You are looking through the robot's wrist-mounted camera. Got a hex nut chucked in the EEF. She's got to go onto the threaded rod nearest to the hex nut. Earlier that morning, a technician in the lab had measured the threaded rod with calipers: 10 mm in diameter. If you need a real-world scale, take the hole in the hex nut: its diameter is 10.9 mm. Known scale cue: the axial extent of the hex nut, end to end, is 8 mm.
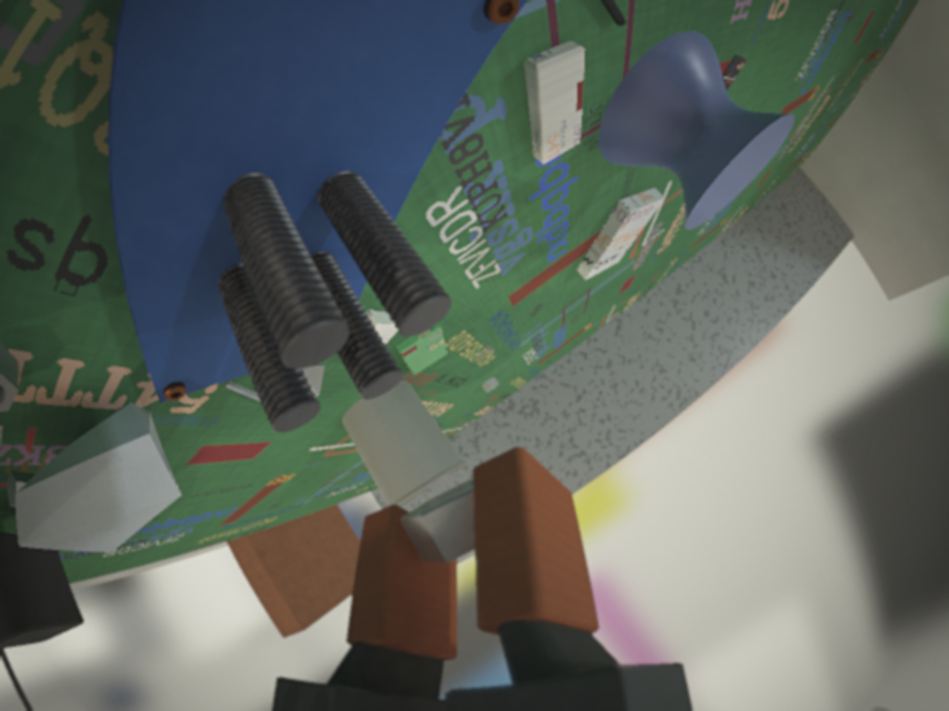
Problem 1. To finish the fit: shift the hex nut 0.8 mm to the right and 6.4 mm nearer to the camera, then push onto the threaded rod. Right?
Not yet. That move goes the wrong way. Swing the hex nut's tail end 5.9° to the right and 5.1° nearer to the camera, pivoting on its leading end. Move the hex nut 0.8 mm to the right and 6.4 mm further from the camera. Then push it straight on.
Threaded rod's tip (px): (383, 386)
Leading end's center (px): (447, 495)
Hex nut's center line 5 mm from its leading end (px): (461, 520)
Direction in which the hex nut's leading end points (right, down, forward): [-0.46, -0.87, 0.16]
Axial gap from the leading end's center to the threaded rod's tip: 24.2 mm
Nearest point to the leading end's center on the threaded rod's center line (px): (451, 492)
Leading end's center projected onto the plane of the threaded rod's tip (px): (374, 379)
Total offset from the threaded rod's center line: 6.4 mm
